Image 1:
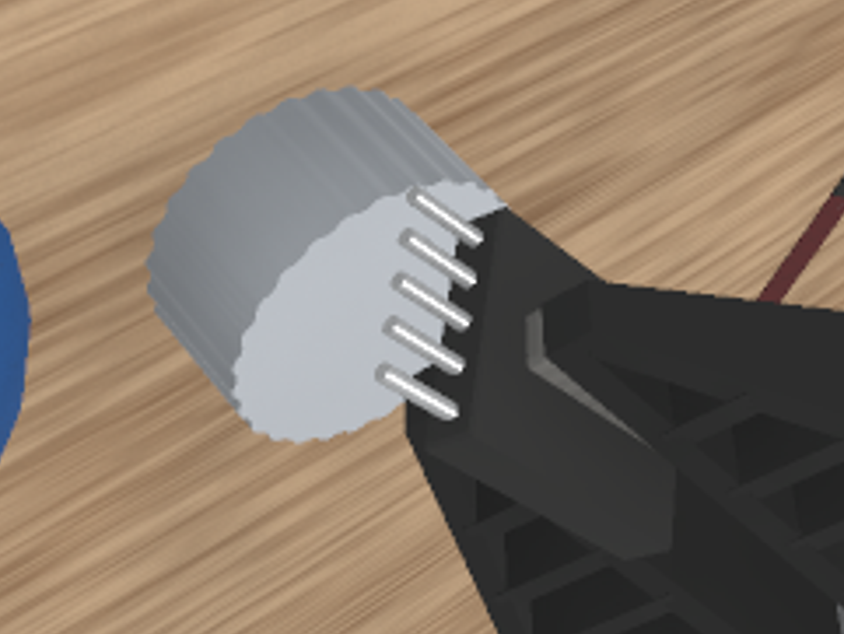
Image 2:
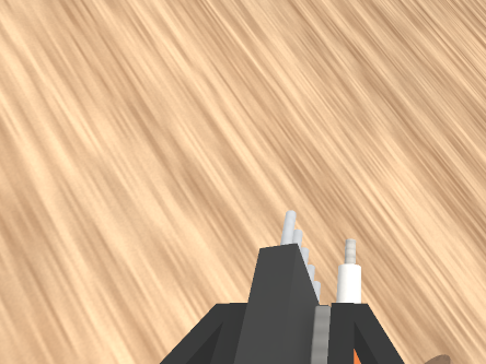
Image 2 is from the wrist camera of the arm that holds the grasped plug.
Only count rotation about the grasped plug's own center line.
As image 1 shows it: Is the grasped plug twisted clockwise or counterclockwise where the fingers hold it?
clockwise

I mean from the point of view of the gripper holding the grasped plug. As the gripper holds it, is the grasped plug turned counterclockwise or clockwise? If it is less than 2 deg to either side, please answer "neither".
counterclockwise
